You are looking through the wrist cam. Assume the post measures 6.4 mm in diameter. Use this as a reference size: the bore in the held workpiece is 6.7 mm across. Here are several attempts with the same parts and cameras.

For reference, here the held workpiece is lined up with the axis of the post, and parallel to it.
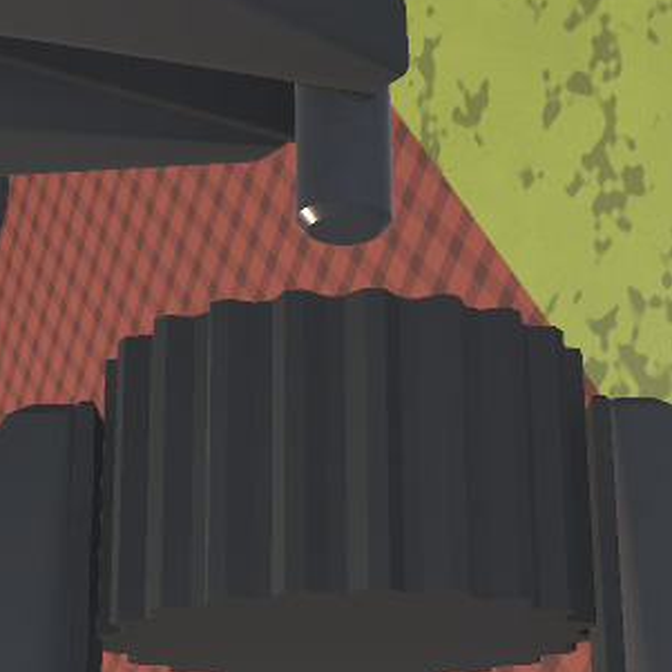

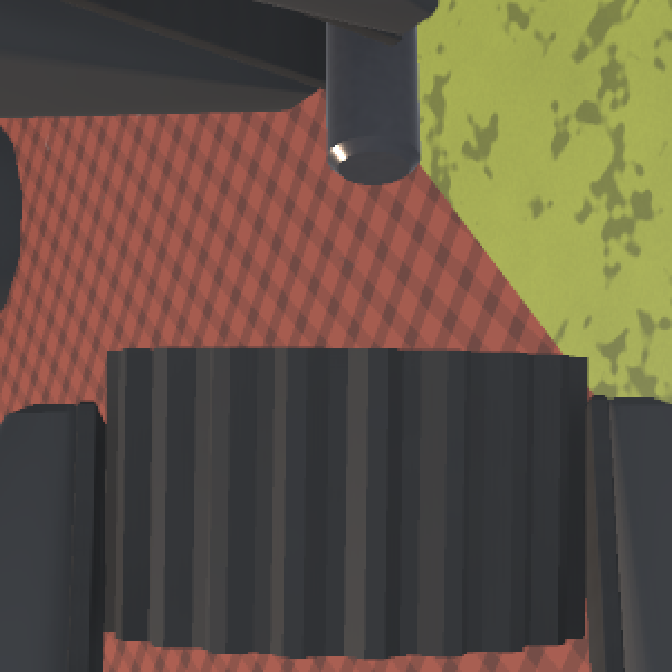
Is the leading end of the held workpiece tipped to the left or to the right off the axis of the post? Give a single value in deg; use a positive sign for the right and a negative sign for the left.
1.7
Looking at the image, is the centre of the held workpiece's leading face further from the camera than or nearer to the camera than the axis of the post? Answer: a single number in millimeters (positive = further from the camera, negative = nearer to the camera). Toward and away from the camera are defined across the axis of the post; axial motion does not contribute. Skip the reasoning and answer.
-2.9
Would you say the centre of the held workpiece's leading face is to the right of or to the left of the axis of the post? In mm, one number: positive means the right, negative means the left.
-1.8

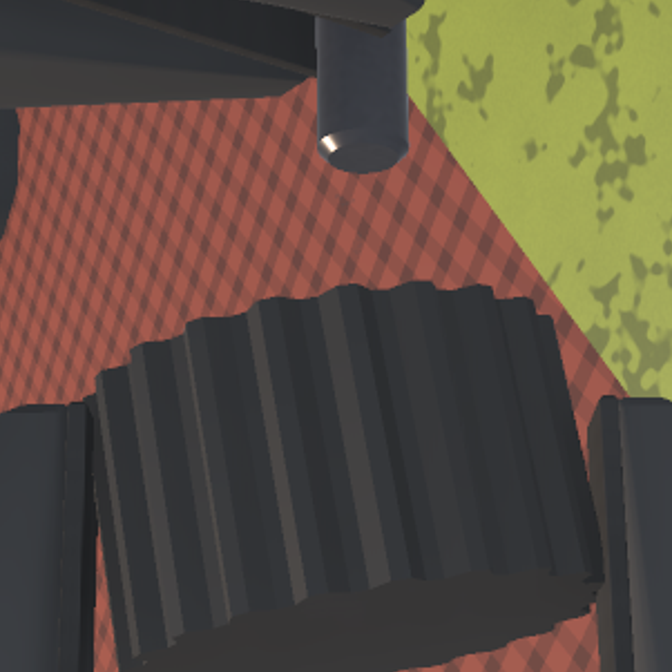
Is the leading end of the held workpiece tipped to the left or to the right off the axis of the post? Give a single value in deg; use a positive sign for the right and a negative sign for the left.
-9.1
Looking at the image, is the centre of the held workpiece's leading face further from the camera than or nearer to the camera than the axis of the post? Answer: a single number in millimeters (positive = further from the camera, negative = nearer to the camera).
-4.5
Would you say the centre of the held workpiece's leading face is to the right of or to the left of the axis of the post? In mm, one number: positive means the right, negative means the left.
-2.9

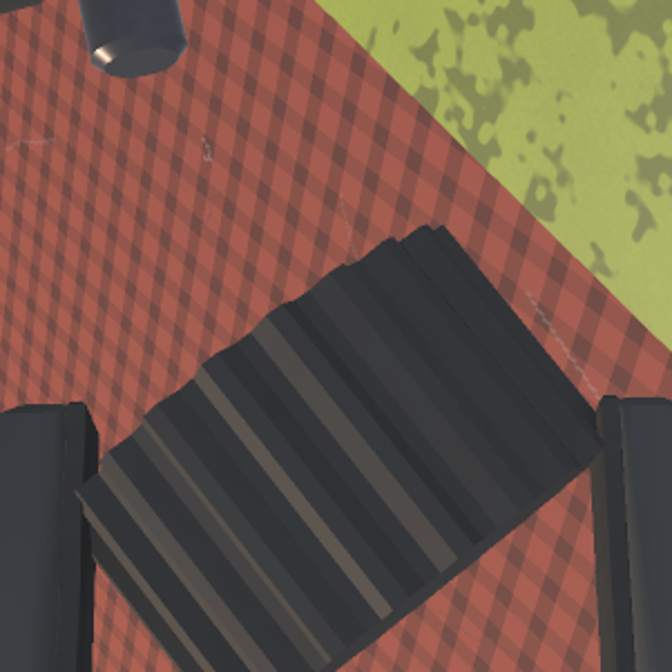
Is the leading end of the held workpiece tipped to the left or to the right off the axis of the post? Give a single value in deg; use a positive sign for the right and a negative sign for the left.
-25.3
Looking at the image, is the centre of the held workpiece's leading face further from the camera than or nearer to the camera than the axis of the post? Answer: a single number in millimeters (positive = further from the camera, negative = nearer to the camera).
0.2
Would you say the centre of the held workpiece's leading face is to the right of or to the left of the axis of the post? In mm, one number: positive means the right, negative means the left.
3.1

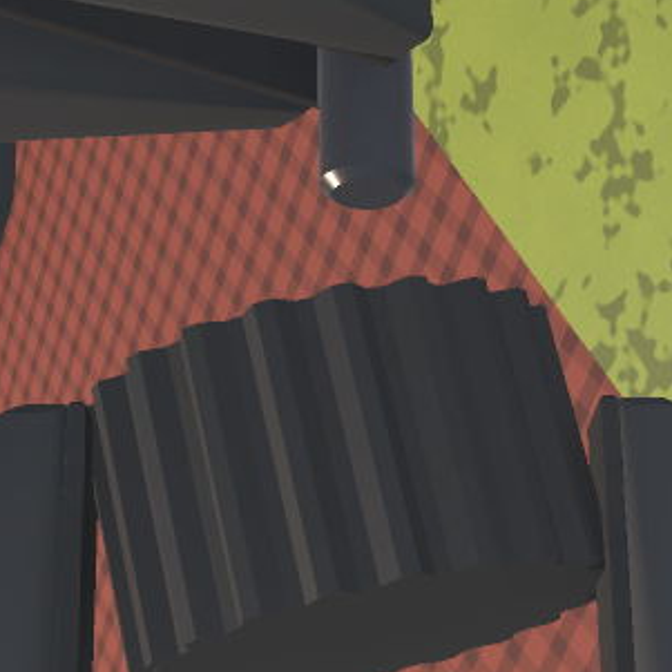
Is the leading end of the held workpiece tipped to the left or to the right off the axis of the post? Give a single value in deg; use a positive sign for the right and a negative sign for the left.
-12.0
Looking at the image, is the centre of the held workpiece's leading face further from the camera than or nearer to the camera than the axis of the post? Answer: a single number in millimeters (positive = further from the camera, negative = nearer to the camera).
-0.1
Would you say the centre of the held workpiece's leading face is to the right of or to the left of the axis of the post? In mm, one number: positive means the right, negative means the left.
-3.4
